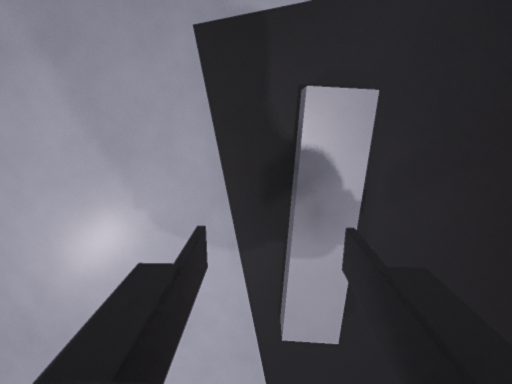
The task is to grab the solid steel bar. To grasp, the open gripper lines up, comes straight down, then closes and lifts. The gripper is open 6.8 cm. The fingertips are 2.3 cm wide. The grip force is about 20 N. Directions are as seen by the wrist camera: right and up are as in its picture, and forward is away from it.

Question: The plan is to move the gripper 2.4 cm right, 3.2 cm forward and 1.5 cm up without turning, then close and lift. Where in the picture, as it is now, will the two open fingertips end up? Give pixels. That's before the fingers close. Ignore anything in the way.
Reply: [255, 212] and [365, 214]

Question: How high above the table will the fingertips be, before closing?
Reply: 0.6 cm

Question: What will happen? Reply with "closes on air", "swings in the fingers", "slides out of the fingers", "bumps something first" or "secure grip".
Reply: secure grip
